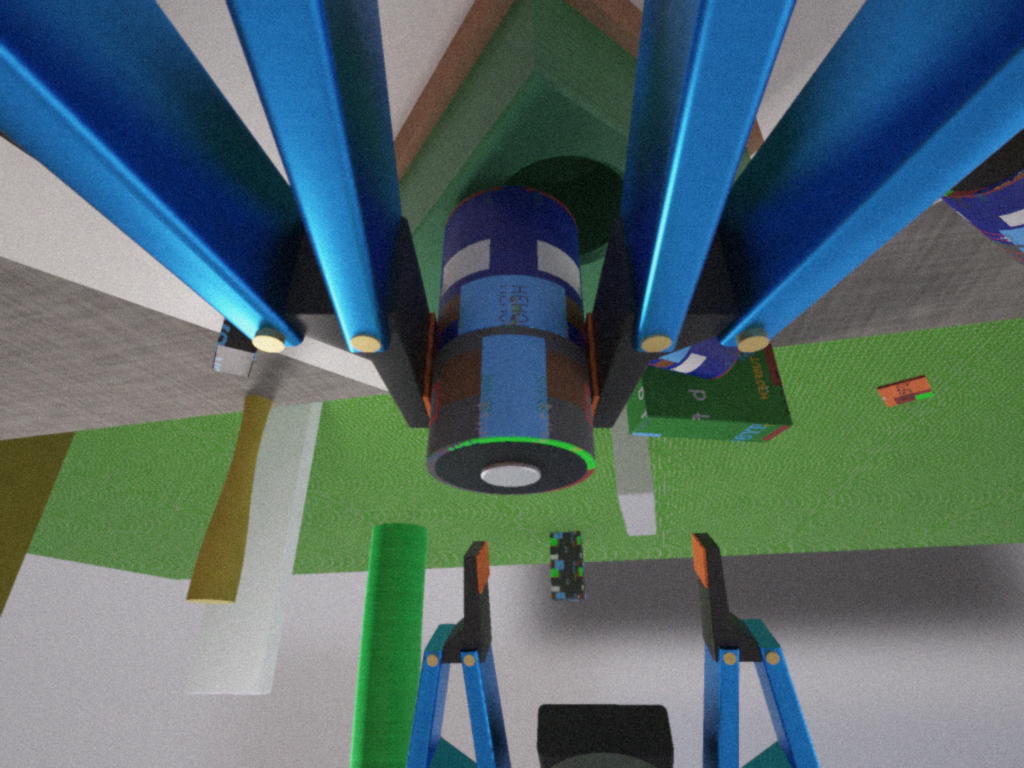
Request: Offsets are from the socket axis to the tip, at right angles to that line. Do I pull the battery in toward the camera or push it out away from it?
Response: Pull it in toward the camera, 3 mm.

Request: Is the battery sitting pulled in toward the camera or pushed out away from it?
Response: Pushed out away from the camera, 3 mm.

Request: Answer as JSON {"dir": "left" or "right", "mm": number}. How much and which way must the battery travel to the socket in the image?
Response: {"dir": "right", "mm": 13}

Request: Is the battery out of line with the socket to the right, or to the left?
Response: left
